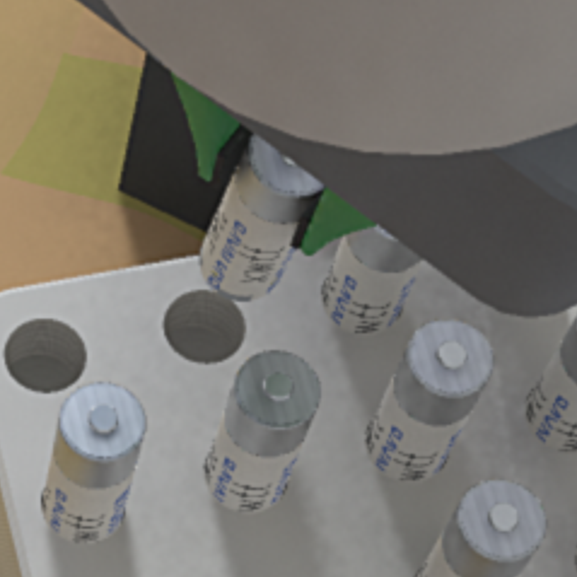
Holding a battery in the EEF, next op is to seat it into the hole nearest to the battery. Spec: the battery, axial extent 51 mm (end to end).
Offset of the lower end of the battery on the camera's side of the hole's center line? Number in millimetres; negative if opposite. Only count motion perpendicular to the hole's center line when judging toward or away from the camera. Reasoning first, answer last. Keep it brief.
Tip at (240, 262), hole at (204, 326)
Gap along the axis ≈ 26.8 mm
Pushed straight in, it lands at (219, 332)
Its miss has a component of 1.8 px closer to the camera
Scale that way ≈ 4.96 px/mm
Offset = 1.8 / 4.96 = 0.4 mm
So: 0.4
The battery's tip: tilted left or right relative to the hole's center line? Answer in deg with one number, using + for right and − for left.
-3
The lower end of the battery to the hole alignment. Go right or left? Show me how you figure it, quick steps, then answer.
Tip at (240, 262), hole at (204, 326)
Gap along the axis ≈ 26.8 mm
Pushed straight in, it lands at (219, 332)
Its miss has a component of 15.8 px right
Scale that way ≈ 5.6 px/mm
Offset = 15.8 / 5.6 = 2.8 mm
So: left
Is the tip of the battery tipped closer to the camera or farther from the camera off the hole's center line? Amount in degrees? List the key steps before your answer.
If it were straight, the battery would be seen about 29° from end-on
It's seen about 22° from end-on
Its rear end leans 29 - 22 = 7° closer to the camera, so its tip points farther from the camera
So: 7 degrees farther
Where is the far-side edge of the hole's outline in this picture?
(215, 291)
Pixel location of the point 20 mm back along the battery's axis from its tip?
(261, 221)
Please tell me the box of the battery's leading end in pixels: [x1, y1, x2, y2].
[199, 222, 282, 302]
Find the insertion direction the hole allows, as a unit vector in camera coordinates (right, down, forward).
[-0.01, 0.37, 0.93]
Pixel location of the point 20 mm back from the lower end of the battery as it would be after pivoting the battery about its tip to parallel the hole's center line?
(258, 204)
